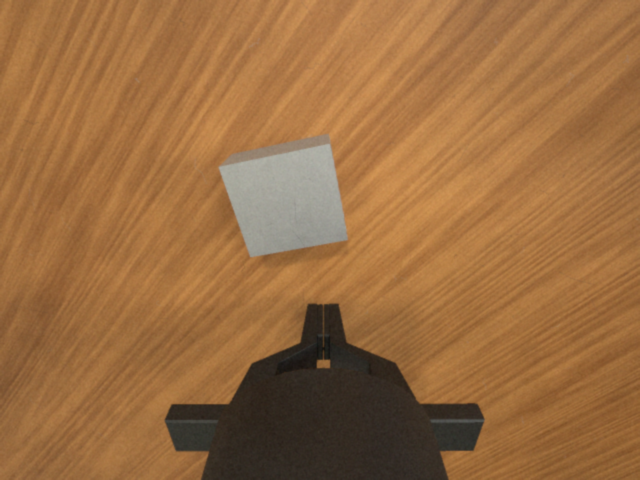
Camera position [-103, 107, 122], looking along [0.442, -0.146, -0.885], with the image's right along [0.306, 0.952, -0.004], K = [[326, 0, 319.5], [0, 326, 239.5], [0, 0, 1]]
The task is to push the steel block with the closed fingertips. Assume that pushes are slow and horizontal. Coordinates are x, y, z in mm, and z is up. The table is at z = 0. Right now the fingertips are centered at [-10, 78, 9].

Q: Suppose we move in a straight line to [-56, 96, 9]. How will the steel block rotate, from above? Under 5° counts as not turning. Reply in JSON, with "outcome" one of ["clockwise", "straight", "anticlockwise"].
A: {"outcome": "anticlockwise"}
